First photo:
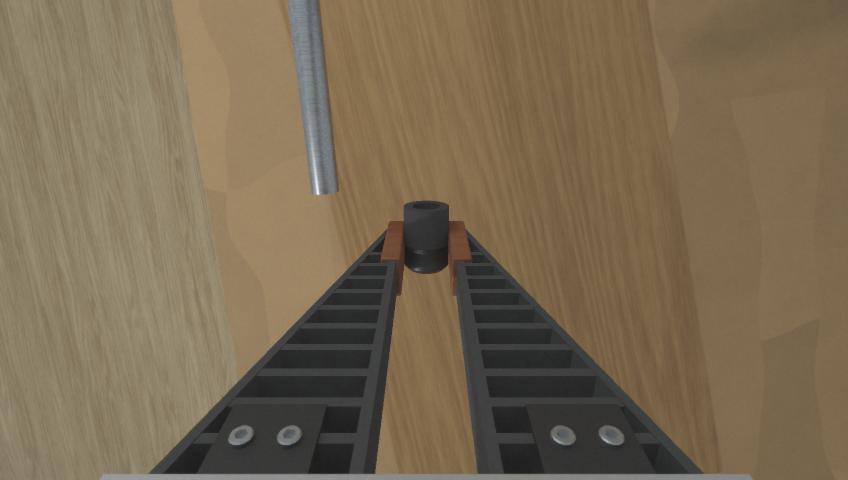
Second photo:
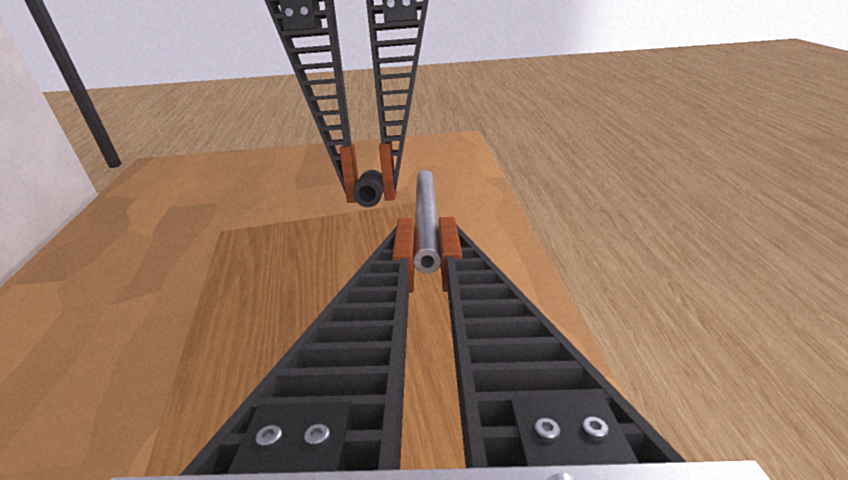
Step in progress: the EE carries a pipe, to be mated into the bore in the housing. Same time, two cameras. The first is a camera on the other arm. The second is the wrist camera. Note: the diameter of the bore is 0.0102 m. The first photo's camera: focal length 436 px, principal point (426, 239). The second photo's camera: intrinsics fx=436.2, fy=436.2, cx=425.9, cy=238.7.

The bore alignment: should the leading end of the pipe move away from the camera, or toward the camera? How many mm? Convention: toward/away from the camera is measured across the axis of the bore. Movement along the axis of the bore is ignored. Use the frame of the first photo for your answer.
Away, 4.8 mm

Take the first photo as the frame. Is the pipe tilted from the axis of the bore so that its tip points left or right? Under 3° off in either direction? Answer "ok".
ok

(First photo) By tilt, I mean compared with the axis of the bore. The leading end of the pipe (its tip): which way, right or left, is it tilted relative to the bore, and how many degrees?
Right, 2°
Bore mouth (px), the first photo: (426, 205)
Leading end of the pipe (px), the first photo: (325, 191)
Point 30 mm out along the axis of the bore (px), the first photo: (426, 120)
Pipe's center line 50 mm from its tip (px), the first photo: (306, 29)
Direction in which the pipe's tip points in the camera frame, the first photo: [0.04, 0.95, 0.32]
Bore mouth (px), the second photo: (367, 193)
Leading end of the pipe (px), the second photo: (425, 178)
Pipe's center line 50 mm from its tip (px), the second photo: (425, 209)
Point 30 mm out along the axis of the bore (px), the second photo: (358, 212)
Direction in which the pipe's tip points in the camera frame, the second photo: [-0.01, -0.40, 0.92]
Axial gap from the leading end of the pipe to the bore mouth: 7.3 mm
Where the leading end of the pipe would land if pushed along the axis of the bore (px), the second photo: (425, 175)
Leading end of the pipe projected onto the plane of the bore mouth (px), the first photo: (326, 212)

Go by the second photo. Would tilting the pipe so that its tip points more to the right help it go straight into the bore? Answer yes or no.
yes

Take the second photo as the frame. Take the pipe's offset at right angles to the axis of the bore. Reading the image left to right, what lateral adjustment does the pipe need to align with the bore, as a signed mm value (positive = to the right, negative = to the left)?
-28.3 mm

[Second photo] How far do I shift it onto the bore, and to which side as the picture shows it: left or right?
28.3 mm to the left
